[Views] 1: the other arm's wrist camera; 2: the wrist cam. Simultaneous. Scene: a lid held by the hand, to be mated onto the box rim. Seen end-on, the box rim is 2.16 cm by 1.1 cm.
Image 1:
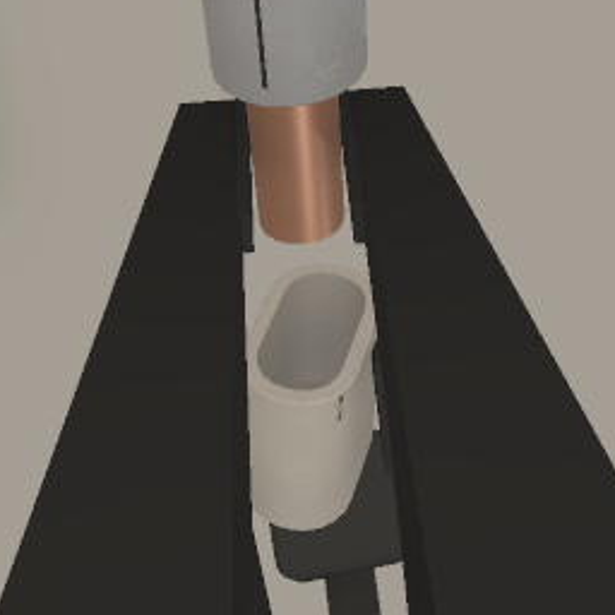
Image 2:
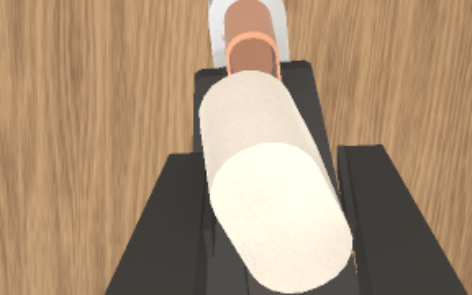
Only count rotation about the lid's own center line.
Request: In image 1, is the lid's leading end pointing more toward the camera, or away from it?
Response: toward
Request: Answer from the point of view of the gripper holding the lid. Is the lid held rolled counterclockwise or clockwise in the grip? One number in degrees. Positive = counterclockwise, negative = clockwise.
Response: 22.9
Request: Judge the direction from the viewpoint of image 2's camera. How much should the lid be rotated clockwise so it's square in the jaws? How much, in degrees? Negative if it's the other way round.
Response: 22.9
